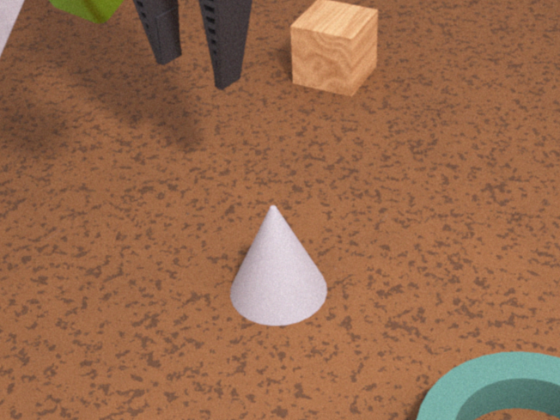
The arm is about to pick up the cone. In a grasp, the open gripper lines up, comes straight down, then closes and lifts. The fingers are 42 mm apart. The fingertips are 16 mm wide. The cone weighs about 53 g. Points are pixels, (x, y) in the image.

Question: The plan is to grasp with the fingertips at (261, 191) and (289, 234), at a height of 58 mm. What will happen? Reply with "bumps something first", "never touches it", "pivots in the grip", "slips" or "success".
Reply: success
